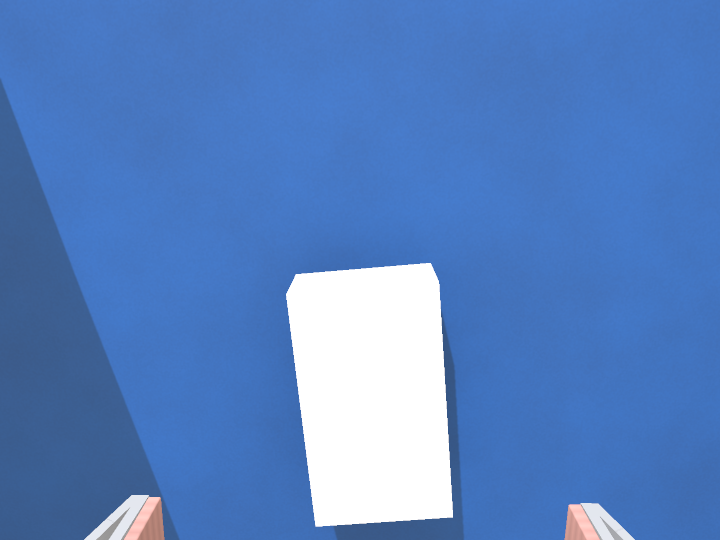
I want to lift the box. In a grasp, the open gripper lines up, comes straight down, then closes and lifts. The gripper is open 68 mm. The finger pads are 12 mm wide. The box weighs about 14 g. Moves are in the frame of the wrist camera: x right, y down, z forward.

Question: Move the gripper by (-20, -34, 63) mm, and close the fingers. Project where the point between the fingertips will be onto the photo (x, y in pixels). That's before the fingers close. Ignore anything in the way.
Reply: (291, 305)

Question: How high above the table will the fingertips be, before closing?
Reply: 6 mm

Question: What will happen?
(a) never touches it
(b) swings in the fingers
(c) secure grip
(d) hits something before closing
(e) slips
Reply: d
